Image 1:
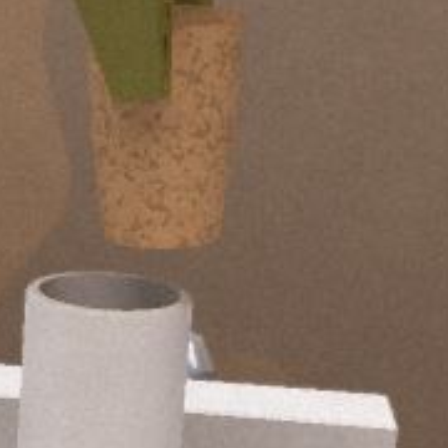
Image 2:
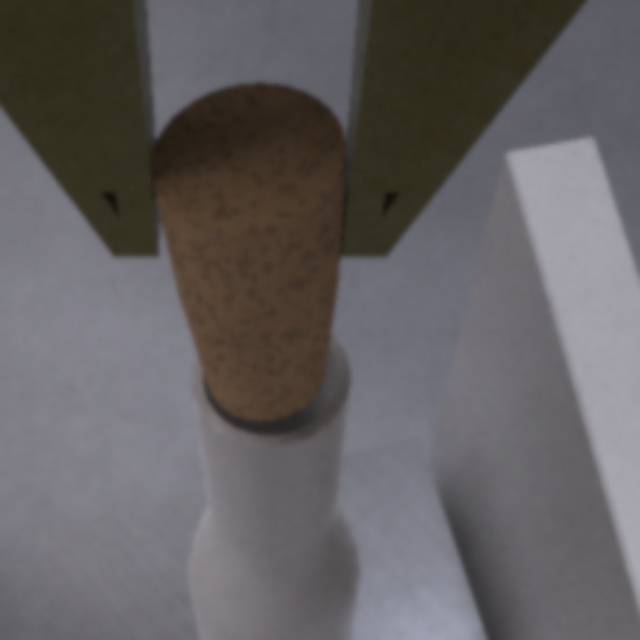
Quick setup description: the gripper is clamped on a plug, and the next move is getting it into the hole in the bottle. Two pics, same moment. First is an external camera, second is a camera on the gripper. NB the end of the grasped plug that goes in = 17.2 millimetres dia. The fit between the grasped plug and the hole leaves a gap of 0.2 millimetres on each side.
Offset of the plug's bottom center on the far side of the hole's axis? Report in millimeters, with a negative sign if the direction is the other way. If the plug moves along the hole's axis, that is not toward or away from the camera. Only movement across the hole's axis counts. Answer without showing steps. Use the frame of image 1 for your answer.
-1.6
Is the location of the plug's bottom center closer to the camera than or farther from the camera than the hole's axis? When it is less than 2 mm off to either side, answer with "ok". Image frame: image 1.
ok
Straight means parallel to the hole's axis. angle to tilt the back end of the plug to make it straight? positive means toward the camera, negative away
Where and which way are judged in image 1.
-2°
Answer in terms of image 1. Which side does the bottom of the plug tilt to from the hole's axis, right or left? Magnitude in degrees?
Right, 3°
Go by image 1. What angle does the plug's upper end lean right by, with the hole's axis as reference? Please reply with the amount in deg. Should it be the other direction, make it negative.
-3
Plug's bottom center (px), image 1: [161, 233]
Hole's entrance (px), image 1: [109, 291]
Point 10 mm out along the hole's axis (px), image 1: [115, 213]
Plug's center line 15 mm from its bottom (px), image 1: [163, 113]
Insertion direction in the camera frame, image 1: [-0.04, 0.96, 0.26]
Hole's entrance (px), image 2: [270, 376]
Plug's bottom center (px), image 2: [265, 371]
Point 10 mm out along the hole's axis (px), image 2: [269, 317]
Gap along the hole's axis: 8.2 mm
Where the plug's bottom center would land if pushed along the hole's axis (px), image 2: [267, 416]
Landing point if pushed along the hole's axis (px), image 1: [156, 298]
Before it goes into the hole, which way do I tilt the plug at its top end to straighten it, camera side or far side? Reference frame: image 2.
Camera side
